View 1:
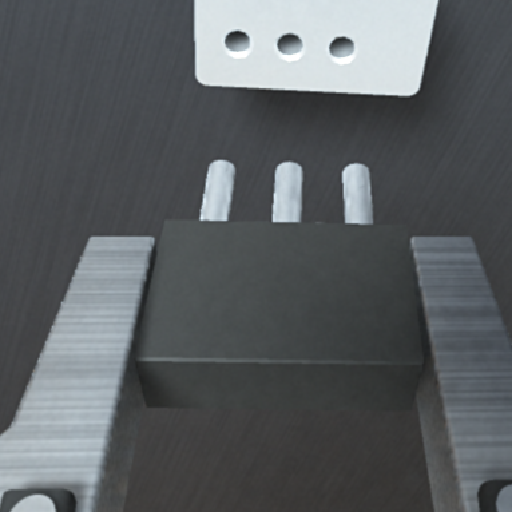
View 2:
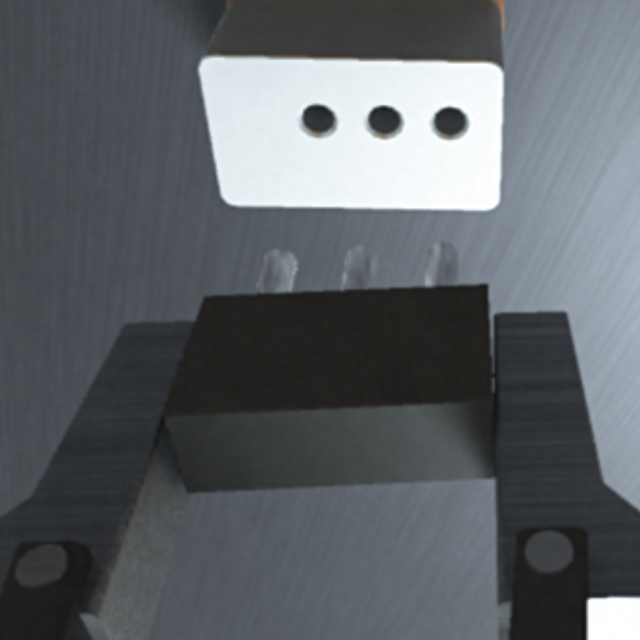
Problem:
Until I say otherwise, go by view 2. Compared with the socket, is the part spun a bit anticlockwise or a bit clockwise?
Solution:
anticlockwise
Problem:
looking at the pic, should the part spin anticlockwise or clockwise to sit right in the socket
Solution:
clockwise
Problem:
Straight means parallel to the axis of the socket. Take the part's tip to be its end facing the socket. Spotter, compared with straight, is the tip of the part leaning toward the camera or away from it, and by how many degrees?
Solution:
Away from the camera, 4°
